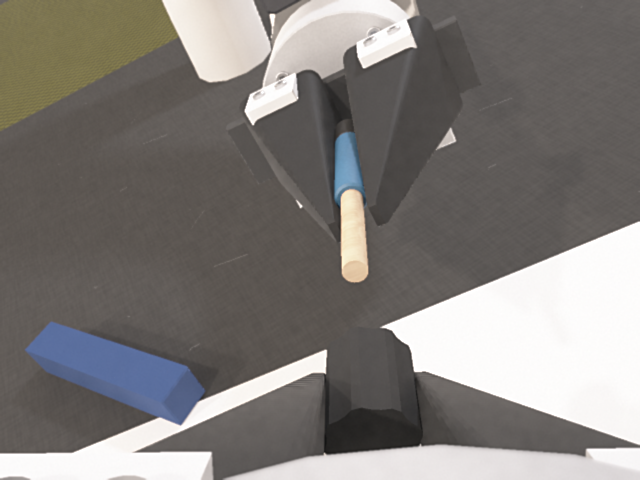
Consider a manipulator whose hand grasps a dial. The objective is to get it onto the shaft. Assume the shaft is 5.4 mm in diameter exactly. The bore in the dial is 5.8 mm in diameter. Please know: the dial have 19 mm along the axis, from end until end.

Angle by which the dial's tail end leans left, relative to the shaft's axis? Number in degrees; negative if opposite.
0
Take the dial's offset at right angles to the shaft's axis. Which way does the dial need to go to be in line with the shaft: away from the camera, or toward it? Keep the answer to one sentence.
It needs to go toward the camera.
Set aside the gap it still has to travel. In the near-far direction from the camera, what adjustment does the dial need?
Move it nearer the camera.
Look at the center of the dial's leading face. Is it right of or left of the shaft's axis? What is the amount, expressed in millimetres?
right, 2 mm
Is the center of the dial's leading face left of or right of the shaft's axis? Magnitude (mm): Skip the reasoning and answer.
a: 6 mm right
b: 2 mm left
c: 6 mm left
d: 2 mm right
d
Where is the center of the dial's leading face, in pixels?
x=368, y=358
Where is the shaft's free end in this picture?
x=355, y=271
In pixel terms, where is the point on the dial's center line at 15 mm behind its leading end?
x=371, y=421
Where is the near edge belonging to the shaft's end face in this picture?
x=354, y=260
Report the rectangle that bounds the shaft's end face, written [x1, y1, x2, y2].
[341, 260, 368, 282]
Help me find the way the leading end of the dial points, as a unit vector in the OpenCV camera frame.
[0.02, -0.52, 0.85]
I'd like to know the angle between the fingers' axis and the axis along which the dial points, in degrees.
23°
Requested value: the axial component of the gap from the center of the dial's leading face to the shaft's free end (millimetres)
23 mm
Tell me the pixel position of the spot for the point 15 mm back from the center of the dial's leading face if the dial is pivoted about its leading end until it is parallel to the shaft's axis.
x=371, y=421
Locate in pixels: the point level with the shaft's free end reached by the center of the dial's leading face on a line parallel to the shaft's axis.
x=363, y=283
